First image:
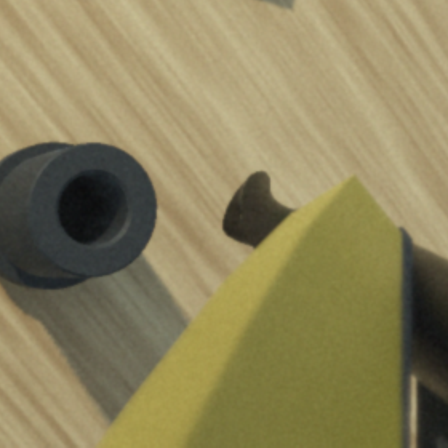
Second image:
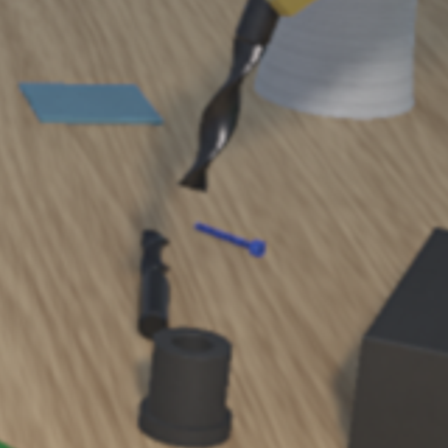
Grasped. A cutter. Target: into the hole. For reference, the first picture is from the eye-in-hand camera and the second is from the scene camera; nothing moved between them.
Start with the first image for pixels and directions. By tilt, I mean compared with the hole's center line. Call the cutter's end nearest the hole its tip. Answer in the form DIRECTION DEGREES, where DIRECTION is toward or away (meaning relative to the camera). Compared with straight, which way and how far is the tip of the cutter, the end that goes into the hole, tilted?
away 12.4

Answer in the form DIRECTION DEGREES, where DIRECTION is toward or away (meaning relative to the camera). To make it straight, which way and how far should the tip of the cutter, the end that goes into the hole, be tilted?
toward 12.4

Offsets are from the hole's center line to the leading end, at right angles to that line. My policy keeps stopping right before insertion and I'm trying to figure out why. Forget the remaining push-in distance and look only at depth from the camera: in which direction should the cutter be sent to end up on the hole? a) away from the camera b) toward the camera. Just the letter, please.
b

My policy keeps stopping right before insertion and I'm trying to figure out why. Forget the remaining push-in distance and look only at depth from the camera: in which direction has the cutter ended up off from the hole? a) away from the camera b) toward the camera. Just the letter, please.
a

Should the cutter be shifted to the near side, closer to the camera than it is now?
Yes

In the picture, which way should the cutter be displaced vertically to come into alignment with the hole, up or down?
Up

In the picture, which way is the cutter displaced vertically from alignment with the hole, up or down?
Down

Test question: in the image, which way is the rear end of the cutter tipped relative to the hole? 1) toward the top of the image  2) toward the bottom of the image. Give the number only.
2

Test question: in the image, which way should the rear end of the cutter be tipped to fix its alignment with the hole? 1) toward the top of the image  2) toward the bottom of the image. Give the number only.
1
